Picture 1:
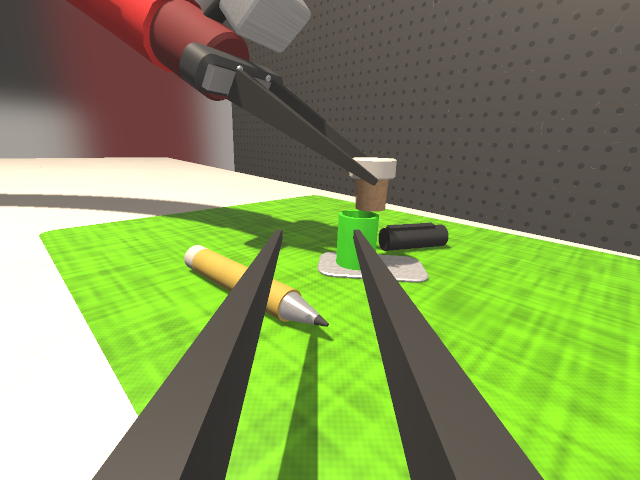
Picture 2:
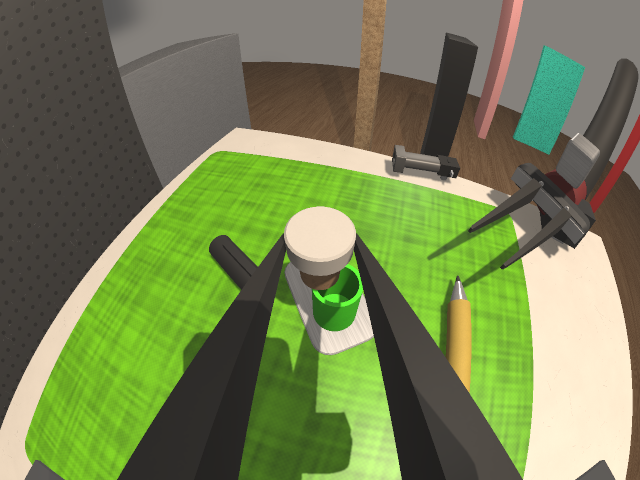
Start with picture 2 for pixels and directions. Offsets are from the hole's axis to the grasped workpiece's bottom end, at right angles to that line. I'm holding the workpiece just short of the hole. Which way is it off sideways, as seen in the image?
Left.
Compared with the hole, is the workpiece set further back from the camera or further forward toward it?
Further back
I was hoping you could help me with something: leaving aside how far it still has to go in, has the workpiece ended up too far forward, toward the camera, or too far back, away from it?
back
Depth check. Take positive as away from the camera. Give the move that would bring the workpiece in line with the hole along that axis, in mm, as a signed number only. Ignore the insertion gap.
-4.2
